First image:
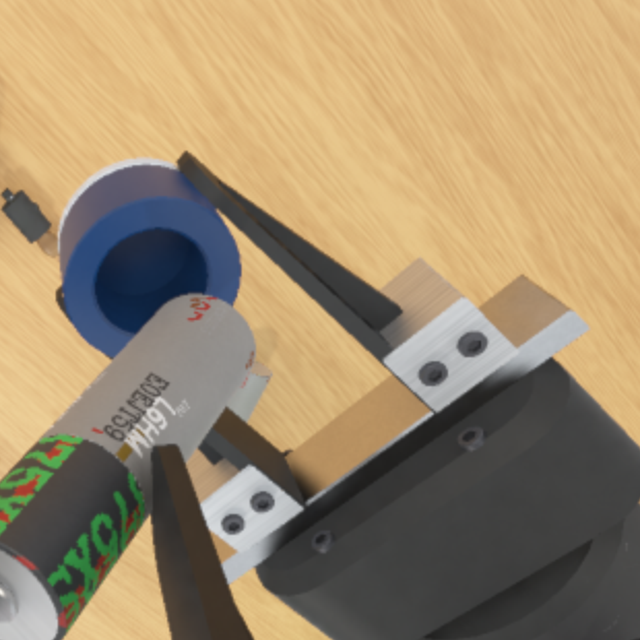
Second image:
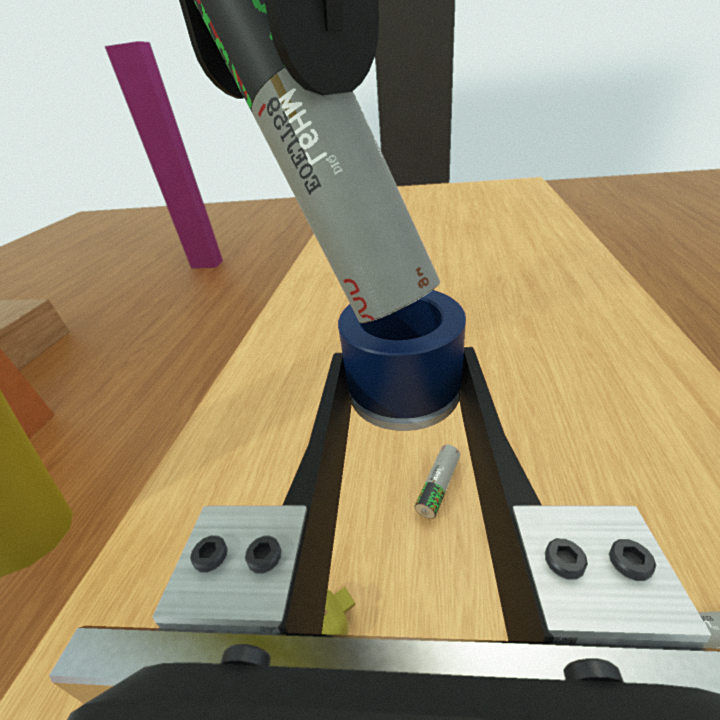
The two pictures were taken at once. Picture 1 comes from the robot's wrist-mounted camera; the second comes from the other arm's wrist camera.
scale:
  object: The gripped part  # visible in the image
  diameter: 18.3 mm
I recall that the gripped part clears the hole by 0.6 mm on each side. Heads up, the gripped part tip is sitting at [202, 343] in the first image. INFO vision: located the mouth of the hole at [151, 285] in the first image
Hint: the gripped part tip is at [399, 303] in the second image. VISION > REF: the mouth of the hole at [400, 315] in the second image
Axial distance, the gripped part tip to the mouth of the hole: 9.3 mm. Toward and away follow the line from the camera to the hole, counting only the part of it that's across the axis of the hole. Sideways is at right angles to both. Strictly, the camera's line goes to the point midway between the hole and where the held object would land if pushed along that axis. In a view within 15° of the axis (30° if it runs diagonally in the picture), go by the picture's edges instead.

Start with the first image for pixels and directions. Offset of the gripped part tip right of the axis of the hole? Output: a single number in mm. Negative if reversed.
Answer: 4.3
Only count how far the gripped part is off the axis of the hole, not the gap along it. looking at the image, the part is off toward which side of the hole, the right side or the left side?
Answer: the right side
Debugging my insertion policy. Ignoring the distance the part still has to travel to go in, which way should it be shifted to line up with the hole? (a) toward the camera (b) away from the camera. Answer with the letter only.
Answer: a
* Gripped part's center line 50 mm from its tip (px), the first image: [58, 520]
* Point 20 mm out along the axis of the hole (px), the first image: [169, 337]
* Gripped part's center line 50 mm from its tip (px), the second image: [278, 53]
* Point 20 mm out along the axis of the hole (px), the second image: [396, 233]
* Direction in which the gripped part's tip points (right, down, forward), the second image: [0.45, 0.87, 0.20]
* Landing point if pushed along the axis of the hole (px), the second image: [401, 340]
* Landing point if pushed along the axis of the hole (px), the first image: [192, 319]
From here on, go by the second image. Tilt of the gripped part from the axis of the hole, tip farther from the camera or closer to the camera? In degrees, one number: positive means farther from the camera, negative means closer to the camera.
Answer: -22
